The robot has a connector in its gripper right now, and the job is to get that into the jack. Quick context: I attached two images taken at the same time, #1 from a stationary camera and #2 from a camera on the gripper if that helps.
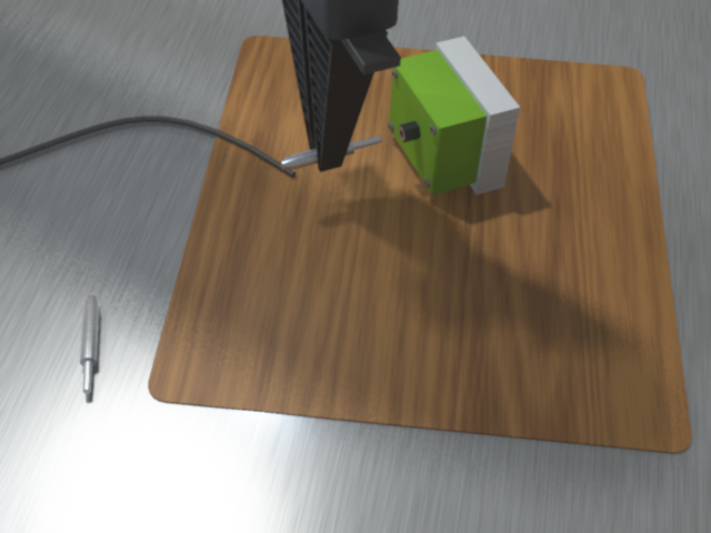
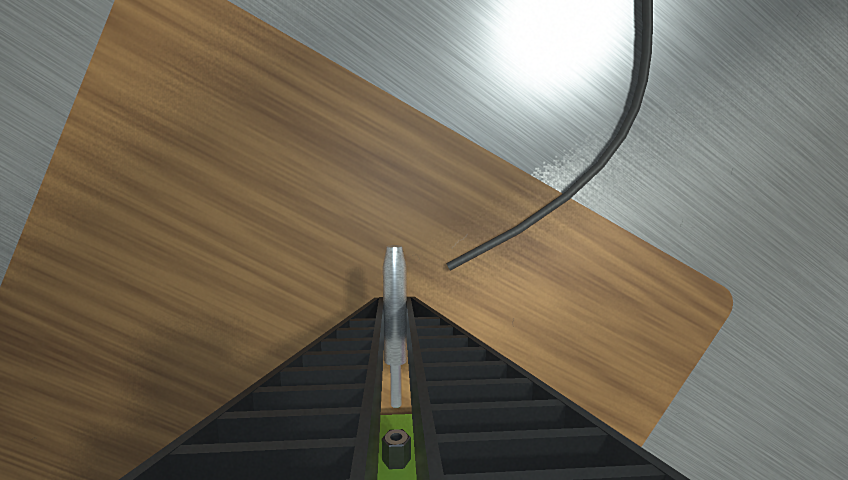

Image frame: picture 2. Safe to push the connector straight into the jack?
Yes. It's lined up and straight, so guide it straight in.

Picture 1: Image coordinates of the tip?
[381, 139]

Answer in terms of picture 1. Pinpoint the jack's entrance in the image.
[401, 133]

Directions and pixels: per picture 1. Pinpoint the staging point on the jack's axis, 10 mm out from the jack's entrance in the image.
[385, 138]

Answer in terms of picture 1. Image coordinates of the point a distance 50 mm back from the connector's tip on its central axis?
[298, 160]

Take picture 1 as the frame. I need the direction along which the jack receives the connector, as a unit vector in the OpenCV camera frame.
[0.92, -0.28, 0.27]

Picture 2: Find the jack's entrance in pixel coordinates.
[396, 436]

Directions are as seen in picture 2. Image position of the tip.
[396, 405]

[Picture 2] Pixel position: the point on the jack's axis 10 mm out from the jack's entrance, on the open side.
[395, 412]

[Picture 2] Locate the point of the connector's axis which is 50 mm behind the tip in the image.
[394, 273]

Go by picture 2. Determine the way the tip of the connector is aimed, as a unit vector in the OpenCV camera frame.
[0.00, 0.99, 0.17]

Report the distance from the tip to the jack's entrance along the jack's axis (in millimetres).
13 mm

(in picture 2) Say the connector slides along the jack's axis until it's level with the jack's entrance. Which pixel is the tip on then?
[396, 436]

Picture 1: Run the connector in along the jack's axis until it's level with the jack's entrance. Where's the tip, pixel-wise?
[401, 133]
